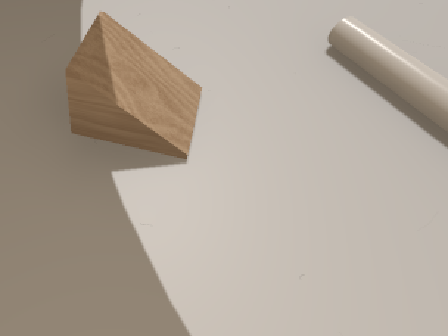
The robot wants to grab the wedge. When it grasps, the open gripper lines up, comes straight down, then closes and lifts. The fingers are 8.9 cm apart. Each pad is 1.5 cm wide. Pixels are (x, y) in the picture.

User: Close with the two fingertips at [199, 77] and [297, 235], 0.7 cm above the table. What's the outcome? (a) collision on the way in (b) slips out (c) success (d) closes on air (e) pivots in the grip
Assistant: a
